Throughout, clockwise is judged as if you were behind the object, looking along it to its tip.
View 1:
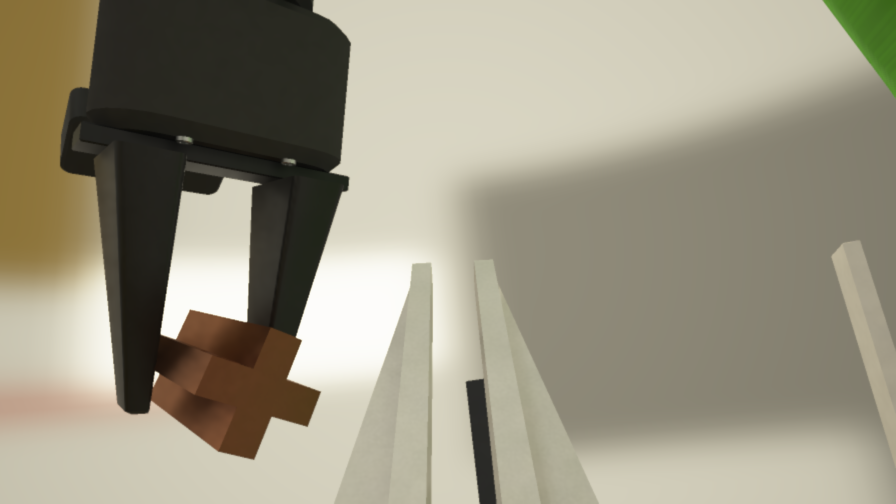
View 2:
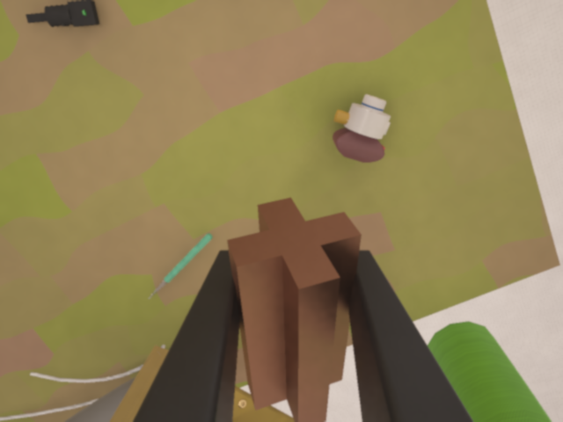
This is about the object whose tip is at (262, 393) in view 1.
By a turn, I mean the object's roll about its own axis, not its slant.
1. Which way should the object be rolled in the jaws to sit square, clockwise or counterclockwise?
clockwise
